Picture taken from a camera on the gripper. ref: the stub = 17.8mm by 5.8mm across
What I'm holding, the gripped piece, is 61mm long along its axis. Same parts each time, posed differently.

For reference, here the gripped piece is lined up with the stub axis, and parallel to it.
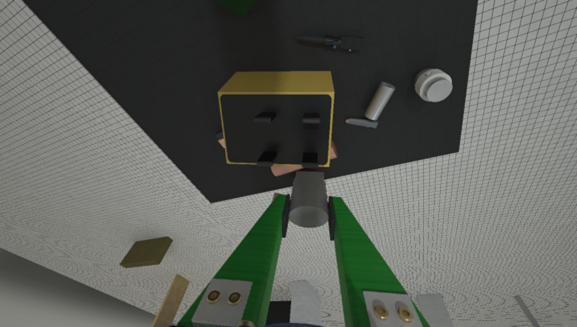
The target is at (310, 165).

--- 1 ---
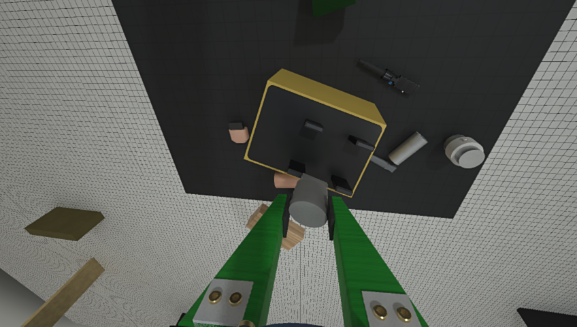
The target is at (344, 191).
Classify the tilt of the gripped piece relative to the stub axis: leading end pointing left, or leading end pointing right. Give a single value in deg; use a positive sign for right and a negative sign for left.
4.8
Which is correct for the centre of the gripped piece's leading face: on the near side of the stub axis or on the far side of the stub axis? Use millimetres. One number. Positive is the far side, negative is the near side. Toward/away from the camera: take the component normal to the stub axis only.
-18.4
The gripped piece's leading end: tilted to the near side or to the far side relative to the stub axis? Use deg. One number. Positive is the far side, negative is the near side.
3.1
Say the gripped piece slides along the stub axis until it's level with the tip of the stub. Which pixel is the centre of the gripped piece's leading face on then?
(312, 182)

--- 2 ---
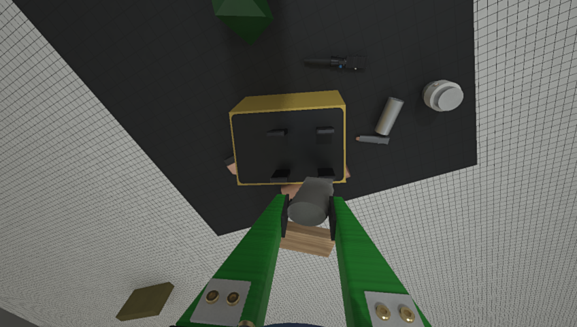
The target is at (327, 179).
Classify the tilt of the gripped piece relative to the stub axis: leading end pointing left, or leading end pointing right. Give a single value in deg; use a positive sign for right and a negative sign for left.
10.3
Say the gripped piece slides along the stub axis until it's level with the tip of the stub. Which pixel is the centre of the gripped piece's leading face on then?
(318, 179)

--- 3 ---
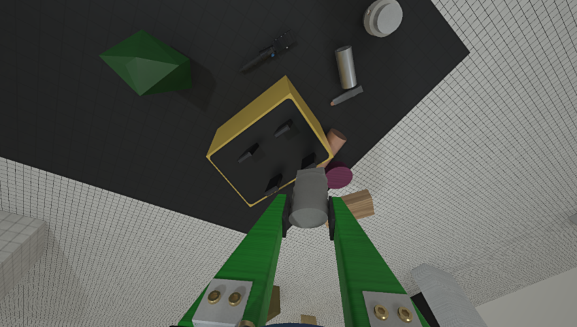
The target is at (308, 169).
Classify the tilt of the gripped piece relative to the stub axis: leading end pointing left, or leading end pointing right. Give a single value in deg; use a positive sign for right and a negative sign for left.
2.0
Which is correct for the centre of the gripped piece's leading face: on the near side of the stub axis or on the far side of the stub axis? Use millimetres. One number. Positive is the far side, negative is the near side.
-4.7
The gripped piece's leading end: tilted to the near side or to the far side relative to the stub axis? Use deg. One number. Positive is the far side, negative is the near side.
-4.5
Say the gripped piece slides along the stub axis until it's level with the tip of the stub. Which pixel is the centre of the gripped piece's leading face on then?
(311, 165)
